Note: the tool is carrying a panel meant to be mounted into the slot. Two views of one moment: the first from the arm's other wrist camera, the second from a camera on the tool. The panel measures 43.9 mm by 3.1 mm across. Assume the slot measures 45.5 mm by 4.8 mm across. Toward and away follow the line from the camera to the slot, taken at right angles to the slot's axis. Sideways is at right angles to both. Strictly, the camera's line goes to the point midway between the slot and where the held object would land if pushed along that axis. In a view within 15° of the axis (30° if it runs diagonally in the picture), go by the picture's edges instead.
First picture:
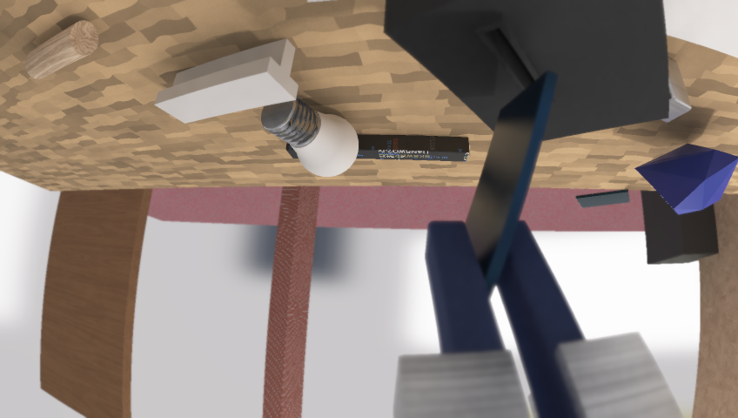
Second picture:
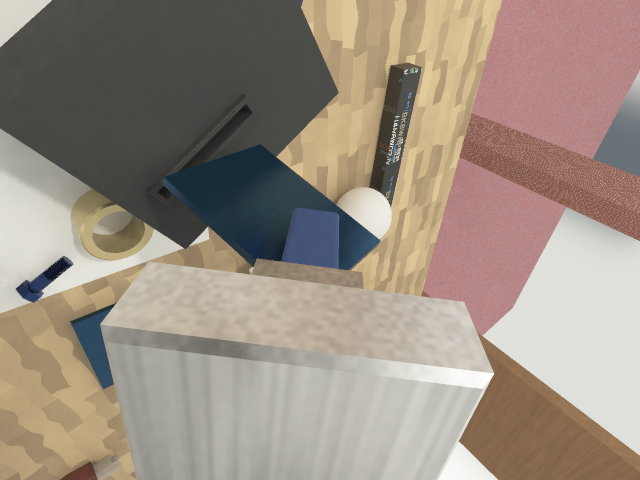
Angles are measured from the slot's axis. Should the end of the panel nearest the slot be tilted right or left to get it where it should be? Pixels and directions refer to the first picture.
left

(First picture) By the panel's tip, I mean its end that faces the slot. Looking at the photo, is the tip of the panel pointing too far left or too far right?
It's pointing too far right.

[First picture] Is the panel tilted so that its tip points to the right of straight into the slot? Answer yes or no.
yes

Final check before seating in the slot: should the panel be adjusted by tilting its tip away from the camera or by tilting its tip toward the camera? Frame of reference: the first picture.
It should be adjusted by tilting its tip 8.2° away from the camera.

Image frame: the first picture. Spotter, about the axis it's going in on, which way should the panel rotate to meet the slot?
Counterclockwise

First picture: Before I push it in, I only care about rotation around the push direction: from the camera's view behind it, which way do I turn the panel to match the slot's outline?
Counterclockwise
